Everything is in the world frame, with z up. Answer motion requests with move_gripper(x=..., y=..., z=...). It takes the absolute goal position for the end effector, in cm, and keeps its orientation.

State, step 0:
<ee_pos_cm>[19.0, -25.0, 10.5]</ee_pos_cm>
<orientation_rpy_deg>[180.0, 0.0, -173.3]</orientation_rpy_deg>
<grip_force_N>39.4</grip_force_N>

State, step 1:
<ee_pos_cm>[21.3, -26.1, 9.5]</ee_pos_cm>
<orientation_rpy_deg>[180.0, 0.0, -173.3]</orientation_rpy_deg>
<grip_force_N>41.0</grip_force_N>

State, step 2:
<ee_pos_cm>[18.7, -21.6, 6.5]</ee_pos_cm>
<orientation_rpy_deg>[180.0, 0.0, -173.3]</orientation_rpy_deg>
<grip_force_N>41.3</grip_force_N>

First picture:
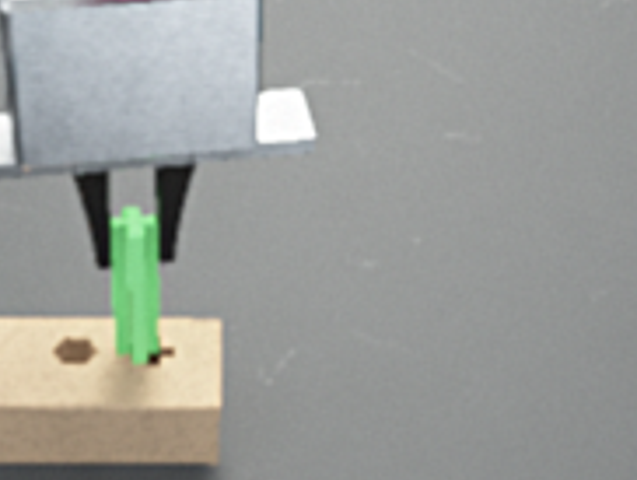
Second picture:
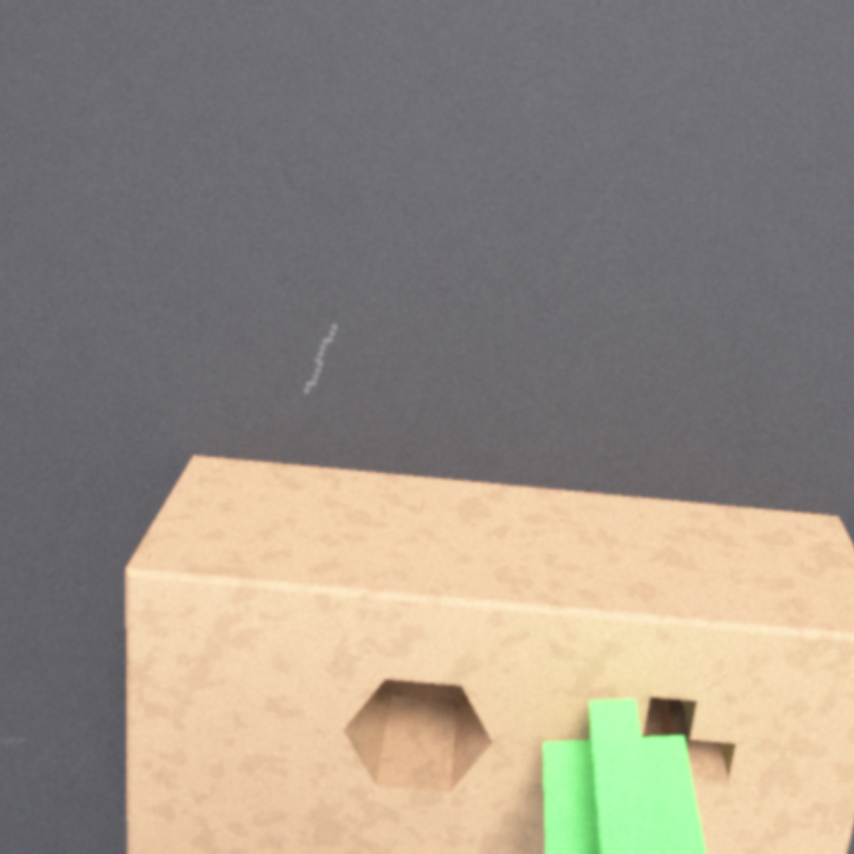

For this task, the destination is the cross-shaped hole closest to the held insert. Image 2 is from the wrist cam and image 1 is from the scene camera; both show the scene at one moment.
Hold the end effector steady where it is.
move_gripper(x=18.7, y=-21.6, z=6.5)
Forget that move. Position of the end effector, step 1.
[21.3, -26.1, 9.5]
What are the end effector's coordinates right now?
[18.7, -21.6, 6.5]
